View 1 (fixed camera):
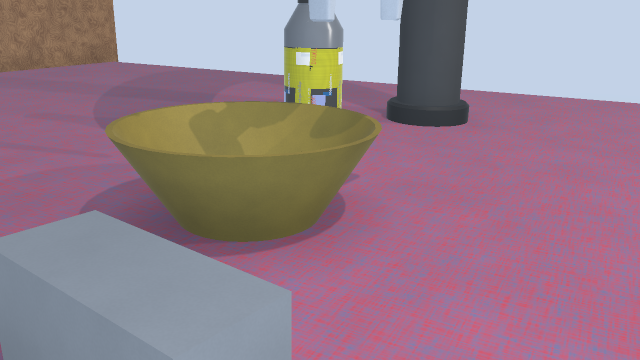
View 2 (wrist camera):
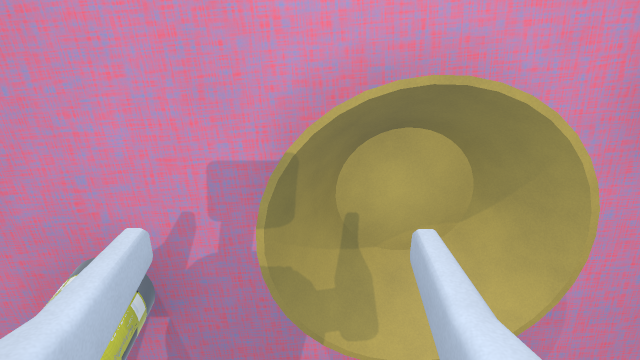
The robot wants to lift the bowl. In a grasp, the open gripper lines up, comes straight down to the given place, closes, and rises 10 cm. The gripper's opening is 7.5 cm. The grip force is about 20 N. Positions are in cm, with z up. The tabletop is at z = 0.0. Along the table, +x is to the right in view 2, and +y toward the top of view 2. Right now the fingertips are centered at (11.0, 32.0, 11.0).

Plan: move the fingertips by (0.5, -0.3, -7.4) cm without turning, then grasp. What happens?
It swings in the fingers, since they grip too far from its center of mass.

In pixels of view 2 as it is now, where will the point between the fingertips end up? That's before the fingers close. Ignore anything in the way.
(304, 156)

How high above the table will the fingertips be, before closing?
3.5 cm
